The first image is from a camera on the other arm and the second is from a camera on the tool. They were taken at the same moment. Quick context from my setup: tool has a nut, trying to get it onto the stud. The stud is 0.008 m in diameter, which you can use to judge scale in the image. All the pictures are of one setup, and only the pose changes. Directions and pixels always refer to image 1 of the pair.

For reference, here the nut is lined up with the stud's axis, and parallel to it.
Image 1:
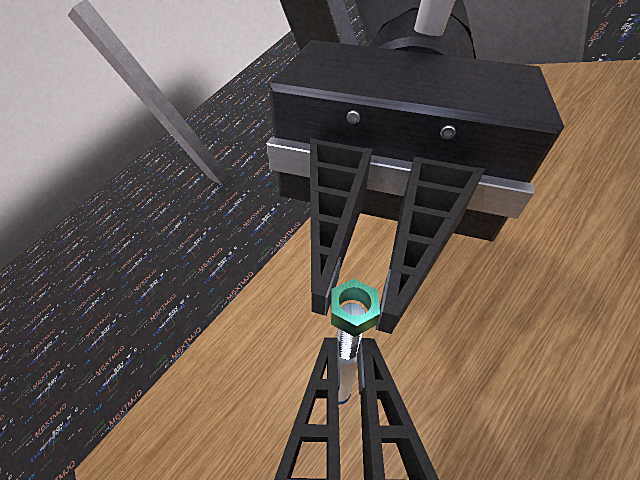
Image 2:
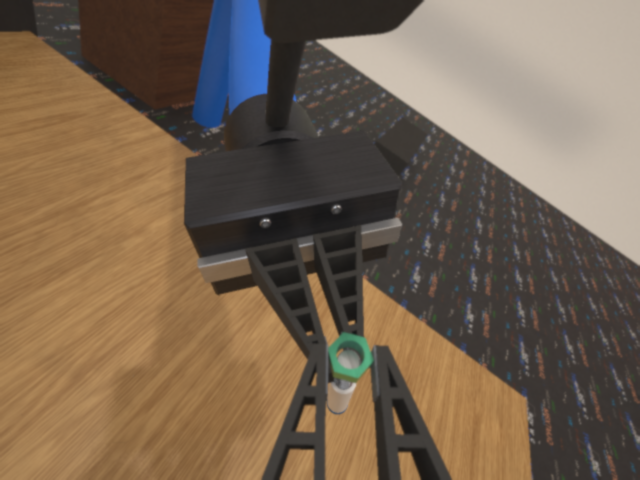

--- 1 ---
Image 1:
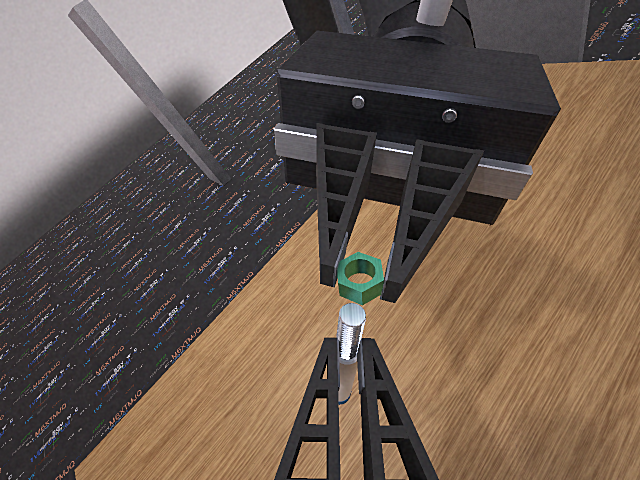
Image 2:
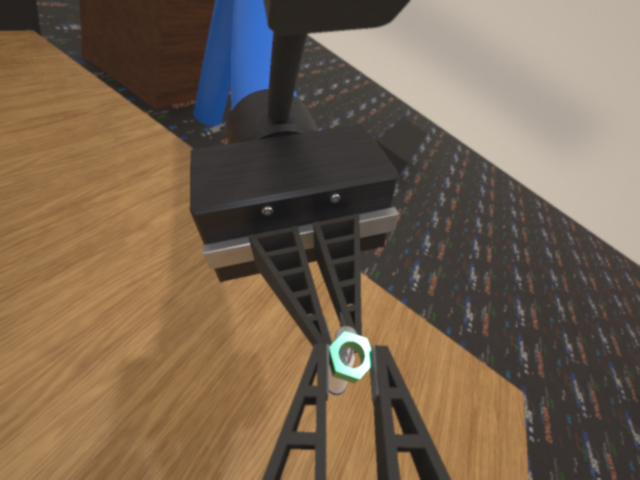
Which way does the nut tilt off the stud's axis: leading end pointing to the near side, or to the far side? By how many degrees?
Near side, 0.2°
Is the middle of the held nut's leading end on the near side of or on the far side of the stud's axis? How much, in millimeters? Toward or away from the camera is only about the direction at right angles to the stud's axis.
Far side, 9.1 mm
